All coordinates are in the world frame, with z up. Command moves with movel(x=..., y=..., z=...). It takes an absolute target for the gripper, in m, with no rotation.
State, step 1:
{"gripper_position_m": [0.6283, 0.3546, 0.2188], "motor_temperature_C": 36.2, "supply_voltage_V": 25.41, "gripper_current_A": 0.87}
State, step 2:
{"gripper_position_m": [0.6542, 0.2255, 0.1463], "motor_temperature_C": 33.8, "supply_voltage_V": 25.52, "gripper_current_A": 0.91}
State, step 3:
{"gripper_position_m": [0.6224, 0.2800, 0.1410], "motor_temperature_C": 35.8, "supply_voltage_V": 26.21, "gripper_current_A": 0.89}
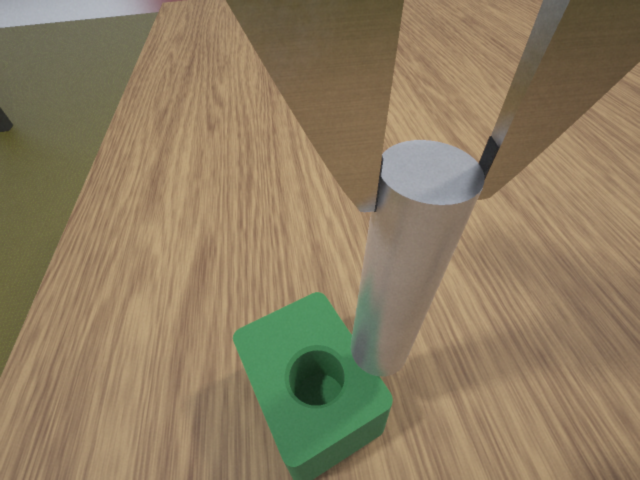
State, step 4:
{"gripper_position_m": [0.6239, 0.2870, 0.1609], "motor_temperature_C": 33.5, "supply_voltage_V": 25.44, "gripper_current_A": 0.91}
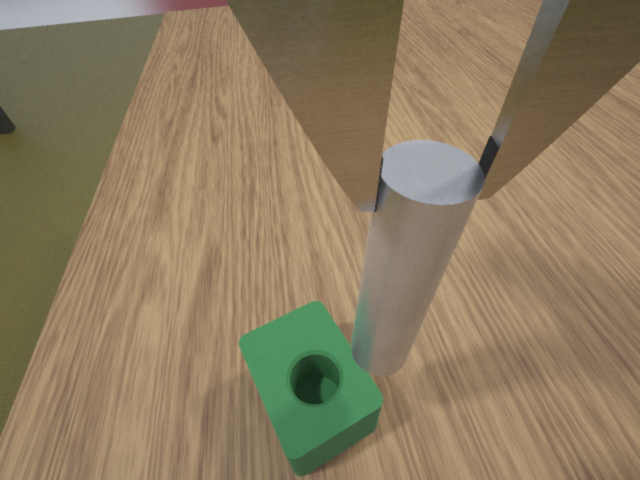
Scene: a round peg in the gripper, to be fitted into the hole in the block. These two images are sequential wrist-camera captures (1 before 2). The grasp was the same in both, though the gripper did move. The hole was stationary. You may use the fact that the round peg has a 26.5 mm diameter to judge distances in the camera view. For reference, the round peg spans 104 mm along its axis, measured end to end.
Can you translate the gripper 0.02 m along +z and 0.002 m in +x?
movel(x=0.6259, y=0.2870, z=0.1809)
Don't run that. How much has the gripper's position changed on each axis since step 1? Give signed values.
[-0.0044, -0.0676, -0.0579]
